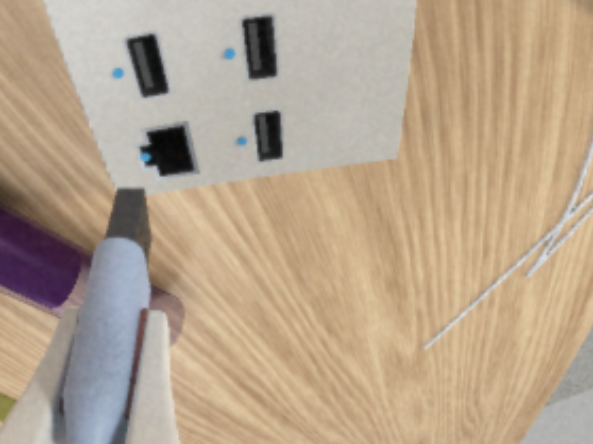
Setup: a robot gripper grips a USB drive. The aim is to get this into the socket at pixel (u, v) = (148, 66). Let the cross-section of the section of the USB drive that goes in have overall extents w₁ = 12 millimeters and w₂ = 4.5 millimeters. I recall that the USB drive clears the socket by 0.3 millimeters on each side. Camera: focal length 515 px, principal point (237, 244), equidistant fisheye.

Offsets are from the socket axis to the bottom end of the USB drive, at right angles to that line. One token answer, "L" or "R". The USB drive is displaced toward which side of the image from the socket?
L
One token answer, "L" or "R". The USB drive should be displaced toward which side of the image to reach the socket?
R
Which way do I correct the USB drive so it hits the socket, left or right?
right
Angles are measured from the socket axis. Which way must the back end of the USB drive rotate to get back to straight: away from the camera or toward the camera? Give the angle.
Away from the camera, 4°
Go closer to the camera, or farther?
Closer.
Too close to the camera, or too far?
Too far.
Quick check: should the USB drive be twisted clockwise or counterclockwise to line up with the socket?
counterclockwise
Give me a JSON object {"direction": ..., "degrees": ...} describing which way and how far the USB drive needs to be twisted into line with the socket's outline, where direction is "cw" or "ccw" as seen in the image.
{"direction": "ccw", "degrees": 8}
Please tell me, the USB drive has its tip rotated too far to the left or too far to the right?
Too far to the right.
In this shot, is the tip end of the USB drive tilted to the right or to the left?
It's tilted to the right.
